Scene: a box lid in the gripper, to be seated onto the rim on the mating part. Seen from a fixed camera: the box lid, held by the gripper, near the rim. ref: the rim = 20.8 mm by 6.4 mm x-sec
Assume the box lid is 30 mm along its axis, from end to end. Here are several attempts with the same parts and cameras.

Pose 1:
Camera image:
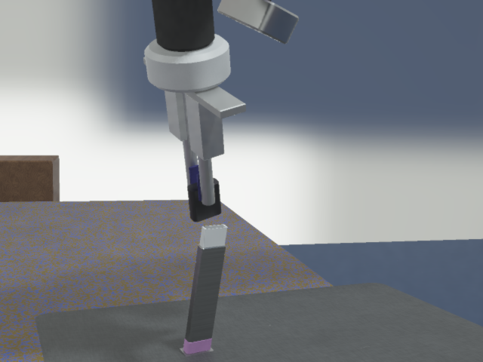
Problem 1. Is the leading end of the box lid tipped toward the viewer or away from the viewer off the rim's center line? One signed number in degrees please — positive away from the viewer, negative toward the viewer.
+13.4
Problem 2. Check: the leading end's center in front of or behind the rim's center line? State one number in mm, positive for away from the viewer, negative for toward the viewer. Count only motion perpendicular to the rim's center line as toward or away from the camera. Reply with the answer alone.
+13
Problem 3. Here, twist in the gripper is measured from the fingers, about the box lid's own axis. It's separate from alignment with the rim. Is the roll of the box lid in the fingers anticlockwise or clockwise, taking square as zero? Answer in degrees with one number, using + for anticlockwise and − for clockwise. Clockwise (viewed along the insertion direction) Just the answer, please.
-1.3
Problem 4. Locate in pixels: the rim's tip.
(214, 226)
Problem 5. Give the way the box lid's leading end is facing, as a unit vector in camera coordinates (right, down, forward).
[0.05, 0.85, 0.52]

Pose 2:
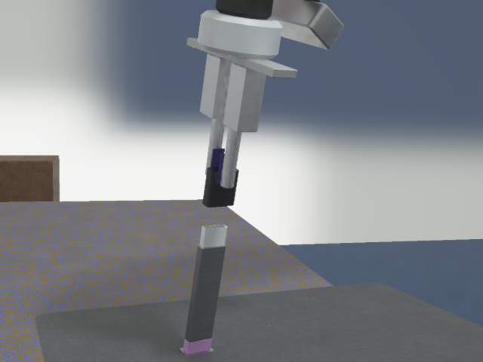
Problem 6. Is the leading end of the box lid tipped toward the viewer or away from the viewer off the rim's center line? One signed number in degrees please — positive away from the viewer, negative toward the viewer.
0.0
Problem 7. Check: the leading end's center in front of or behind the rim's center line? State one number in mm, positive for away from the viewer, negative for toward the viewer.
0
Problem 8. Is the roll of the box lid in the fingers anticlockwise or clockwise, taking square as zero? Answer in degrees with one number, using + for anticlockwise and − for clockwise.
0.0
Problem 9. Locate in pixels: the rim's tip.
(214, 226)
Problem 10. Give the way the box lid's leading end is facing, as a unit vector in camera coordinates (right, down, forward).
[-0.15, 0.94, 0.31]

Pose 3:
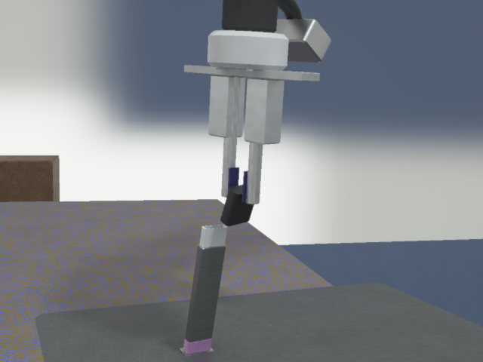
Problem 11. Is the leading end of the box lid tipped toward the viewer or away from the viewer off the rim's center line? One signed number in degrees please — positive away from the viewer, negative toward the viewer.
+8.7
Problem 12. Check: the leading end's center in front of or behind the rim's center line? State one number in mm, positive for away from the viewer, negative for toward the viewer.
-3
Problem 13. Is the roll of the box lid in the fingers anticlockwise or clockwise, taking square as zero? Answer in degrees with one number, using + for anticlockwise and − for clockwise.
-0.6
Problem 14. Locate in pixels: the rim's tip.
(214, 226)
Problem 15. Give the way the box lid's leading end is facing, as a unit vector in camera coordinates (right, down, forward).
[-0.25, 0.86, 0.44]

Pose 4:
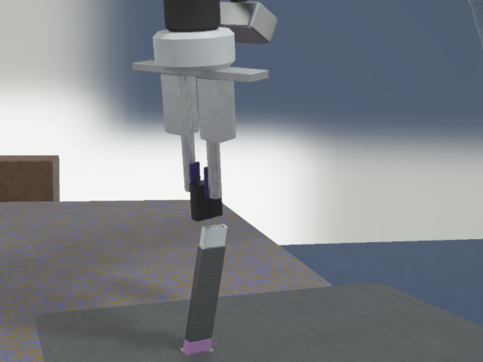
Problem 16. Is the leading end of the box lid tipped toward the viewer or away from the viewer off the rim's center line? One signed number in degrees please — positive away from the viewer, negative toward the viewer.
-0.1
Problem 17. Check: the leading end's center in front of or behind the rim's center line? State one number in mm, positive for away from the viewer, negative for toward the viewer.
+2
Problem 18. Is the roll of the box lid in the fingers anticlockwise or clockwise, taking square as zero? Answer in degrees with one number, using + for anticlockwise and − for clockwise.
-14.5
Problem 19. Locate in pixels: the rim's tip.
(214, 226)
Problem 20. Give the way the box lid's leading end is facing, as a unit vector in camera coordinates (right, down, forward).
[0.04, 0.95, 0.31]

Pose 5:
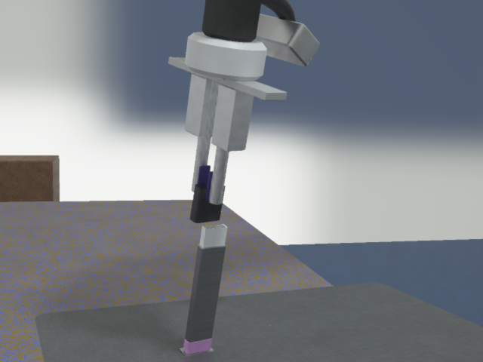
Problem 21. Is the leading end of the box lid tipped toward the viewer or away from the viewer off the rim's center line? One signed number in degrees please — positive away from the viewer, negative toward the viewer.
+0.4
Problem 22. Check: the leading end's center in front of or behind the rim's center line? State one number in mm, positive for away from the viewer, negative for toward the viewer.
+10
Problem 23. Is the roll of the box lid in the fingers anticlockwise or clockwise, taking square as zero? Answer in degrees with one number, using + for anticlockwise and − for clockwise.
0.0
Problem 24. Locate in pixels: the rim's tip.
(214, 226)
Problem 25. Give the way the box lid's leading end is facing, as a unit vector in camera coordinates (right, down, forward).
[-0.17, 0.93, 0.31]

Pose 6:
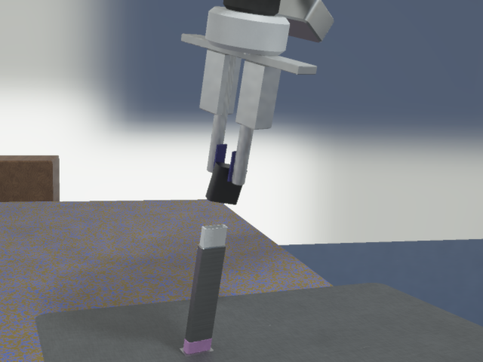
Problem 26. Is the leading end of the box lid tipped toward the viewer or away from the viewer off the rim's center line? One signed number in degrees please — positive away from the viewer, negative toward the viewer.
-0.9
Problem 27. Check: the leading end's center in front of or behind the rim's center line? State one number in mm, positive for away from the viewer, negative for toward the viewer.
+1
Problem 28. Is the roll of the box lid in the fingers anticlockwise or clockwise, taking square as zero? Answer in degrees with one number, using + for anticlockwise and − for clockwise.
-23.1
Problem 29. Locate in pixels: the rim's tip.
(214, 226)
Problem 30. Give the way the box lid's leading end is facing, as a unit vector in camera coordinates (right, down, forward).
[-0.30, 0.91, 0.28]

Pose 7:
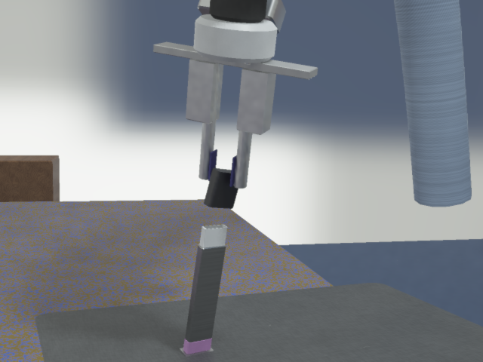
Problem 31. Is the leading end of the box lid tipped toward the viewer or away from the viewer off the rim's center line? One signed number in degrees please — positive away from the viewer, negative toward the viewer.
-6.3
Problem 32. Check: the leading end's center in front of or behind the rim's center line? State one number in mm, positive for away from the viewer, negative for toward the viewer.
+4
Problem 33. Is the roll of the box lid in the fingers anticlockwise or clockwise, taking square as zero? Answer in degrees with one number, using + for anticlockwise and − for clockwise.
-29.3
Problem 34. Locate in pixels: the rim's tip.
(214, 226)
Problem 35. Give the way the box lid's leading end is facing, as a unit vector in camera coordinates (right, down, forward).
[-0.26, 0.95, 0.20]

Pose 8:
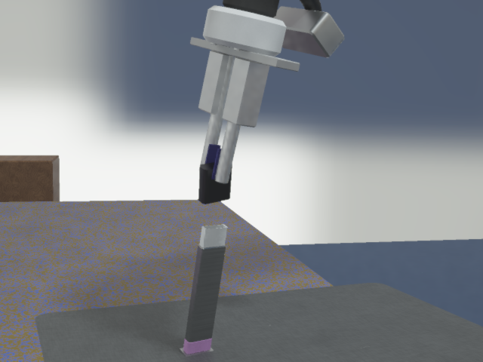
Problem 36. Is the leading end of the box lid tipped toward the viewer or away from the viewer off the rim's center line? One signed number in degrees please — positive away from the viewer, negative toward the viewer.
+6.7
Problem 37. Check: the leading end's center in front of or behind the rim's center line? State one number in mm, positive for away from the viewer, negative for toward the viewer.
+3
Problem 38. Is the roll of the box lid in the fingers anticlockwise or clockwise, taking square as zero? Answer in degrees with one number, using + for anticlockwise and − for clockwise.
-0.7
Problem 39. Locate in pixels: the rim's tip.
(214, 226)
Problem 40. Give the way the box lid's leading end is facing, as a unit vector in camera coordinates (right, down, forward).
[-0.06, 0.91, 0.42]
